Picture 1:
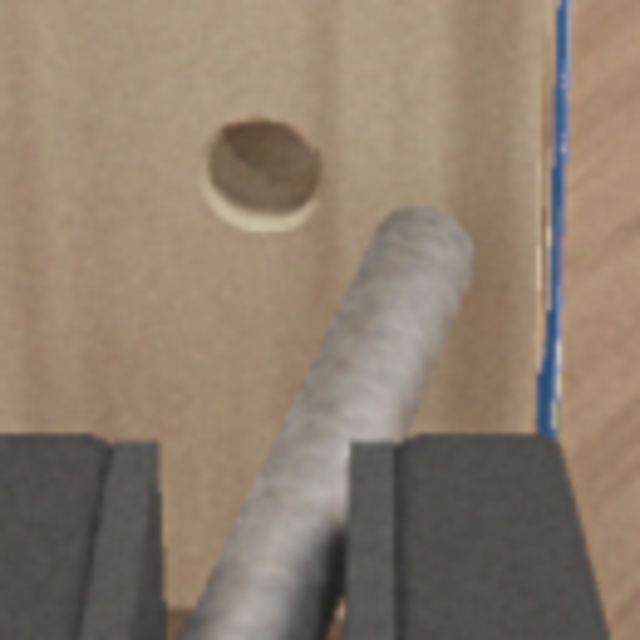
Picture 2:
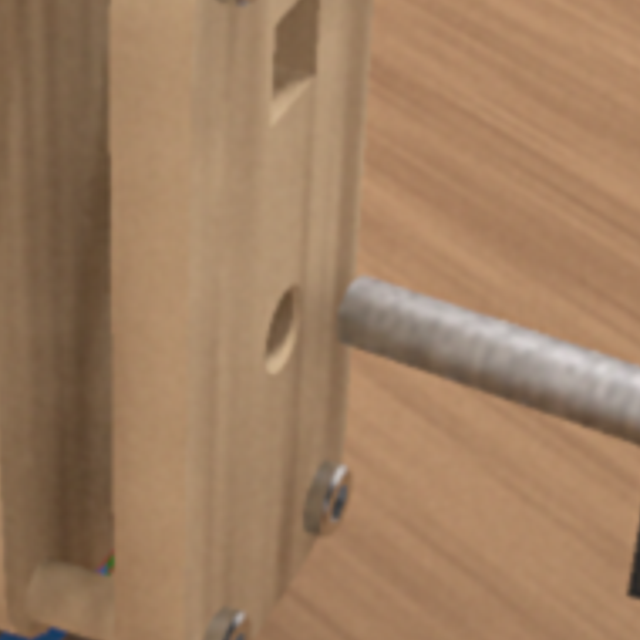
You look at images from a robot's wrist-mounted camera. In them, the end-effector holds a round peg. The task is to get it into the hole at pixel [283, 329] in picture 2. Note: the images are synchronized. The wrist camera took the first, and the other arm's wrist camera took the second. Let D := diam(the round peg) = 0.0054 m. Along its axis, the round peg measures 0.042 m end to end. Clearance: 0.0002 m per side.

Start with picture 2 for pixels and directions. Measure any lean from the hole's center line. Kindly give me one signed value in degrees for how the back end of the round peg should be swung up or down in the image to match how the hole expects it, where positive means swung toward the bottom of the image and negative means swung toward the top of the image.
-3.5°

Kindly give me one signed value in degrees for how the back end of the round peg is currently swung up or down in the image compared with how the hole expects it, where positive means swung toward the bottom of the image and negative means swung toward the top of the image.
+3.5°

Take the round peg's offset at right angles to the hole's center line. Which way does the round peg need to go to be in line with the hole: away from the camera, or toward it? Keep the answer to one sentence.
It needs to go toward the camera.

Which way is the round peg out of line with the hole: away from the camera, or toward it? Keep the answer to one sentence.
It is out of line away from the camera.

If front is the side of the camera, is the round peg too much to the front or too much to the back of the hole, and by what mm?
Too much to the back, 8.5 mm.

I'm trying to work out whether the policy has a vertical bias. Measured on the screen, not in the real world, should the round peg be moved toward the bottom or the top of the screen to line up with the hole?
Bottom

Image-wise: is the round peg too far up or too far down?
Too far up

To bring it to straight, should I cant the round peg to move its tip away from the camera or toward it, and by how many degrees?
Tip toward the camera, 5.6°

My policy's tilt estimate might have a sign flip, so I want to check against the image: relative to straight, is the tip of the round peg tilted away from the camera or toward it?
The tip is tilted away from the camera.

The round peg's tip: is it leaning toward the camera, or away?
away
